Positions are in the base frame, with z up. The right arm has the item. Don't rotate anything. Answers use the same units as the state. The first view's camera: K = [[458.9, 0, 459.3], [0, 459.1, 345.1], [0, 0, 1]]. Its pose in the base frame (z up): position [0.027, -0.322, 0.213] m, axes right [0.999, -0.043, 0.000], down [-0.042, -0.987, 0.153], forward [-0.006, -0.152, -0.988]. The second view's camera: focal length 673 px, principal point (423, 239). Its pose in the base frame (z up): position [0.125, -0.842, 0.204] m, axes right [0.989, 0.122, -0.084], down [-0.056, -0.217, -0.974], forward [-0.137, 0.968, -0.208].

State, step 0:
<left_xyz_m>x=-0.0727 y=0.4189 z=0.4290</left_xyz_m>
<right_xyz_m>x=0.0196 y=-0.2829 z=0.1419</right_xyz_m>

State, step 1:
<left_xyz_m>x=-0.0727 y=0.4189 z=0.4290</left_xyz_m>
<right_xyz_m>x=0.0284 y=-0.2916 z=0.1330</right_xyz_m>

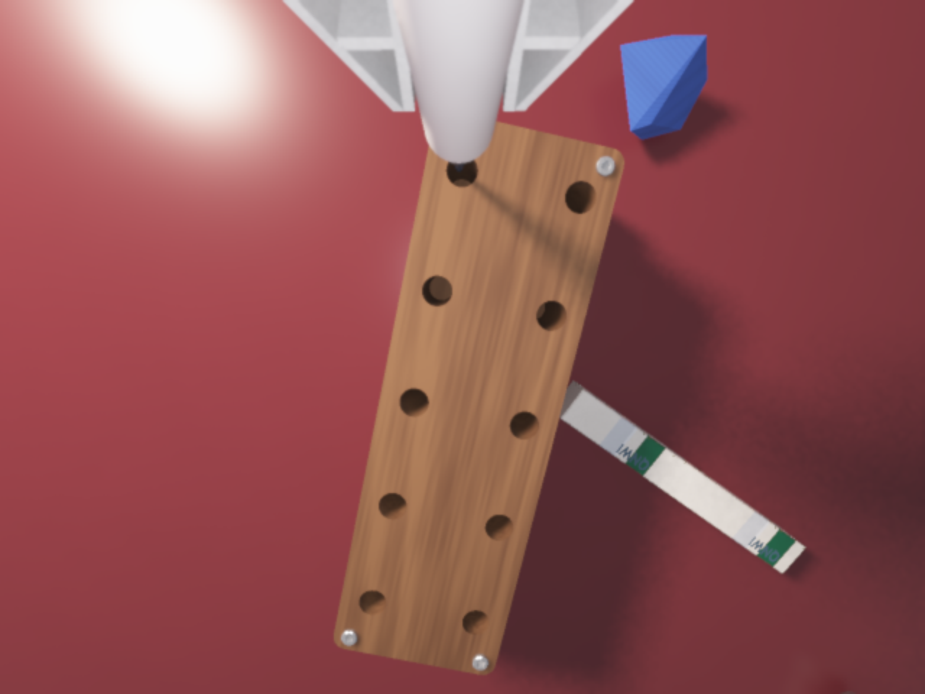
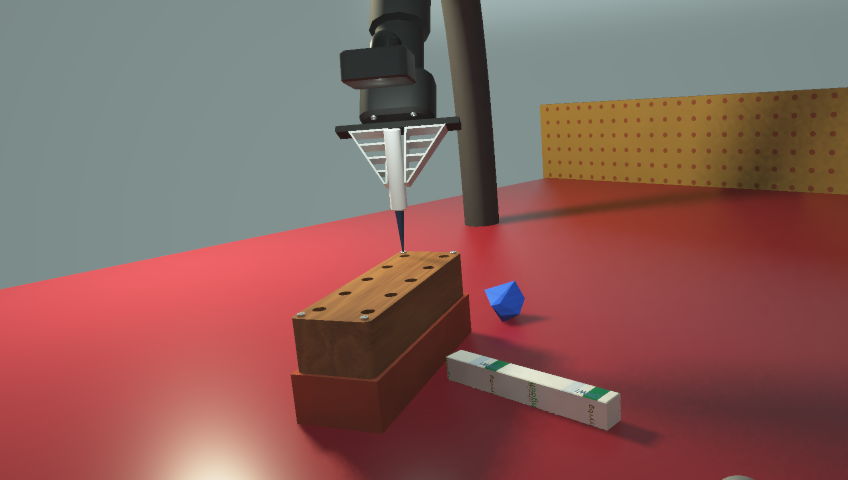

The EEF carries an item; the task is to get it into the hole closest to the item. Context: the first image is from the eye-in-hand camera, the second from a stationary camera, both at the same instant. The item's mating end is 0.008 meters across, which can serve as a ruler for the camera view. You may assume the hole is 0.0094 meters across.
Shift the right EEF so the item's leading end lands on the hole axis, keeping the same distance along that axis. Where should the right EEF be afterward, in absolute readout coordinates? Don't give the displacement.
x=0.0292 y=-0.2914 z=0.1330

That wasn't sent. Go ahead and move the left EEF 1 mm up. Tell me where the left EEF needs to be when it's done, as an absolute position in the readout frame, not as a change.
x=-0.0727 y=0.4189 z=0.4300
